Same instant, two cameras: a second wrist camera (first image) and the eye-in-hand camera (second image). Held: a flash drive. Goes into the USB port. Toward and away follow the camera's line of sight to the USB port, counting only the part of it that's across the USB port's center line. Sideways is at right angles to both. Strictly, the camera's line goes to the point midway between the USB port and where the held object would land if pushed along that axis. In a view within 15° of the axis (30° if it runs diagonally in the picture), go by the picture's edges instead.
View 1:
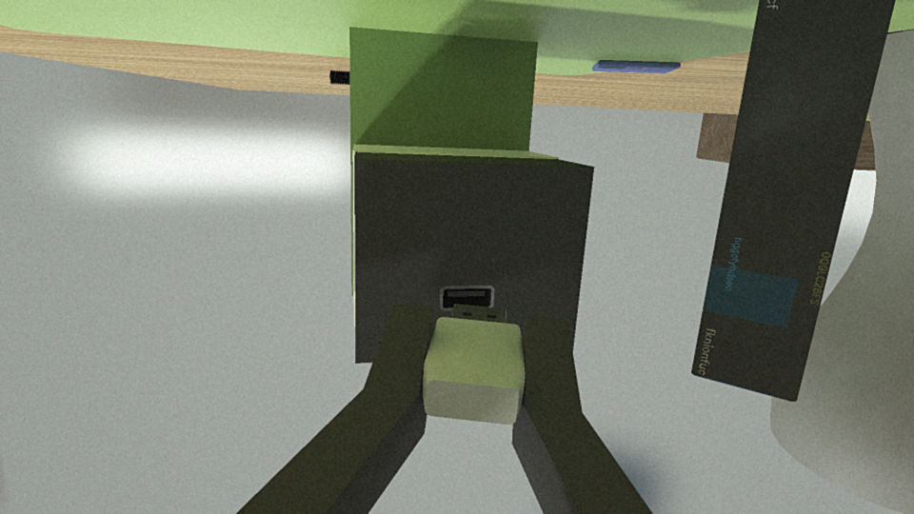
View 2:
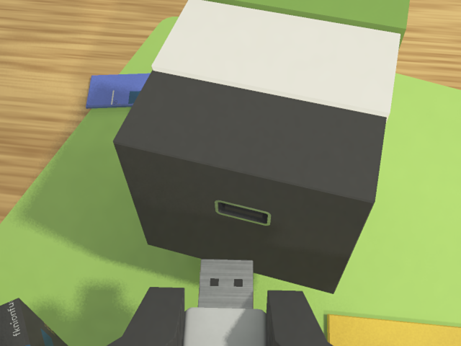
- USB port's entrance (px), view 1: (467, 298)
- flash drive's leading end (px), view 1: (479, 315)
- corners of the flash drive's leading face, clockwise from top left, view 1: (454, 303), (506, 308), (504, 326), (452, 321)
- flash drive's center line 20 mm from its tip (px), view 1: (475, 354)
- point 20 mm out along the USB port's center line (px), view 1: (485, 329)
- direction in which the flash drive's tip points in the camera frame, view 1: [0.08, -0.27, 0.96]
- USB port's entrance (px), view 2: (242, 212)
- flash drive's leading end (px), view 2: (226, 263)
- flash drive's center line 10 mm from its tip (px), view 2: (225, 305)
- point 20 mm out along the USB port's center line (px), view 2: (218, 287)
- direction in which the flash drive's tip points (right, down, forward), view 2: [0.02, -0.81, 0.59]
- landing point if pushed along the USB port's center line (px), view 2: (242, 214)
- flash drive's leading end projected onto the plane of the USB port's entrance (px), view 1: (467, 295)

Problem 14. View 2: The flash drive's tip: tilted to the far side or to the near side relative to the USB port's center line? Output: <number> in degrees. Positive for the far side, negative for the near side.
3

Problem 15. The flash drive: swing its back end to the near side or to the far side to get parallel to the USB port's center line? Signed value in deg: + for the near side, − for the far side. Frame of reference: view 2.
-3

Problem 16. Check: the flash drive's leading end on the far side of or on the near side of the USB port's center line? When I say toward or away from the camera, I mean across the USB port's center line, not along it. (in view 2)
far side

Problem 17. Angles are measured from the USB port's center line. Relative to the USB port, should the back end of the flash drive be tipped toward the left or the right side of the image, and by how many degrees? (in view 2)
Toward the left side, 15 degrees

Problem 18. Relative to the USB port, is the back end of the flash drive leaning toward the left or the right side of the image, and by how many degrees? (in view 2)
Toward the right side, 15 degrees

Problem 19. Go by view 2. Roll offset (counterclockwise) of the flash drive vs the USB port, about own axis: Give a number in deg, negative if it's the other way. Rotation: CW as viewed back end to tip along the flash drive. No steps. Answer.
-2

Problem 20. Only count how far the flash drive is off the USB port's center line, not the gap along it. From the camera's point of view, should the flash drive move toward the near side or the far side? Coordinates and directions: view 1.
Toward the far side.
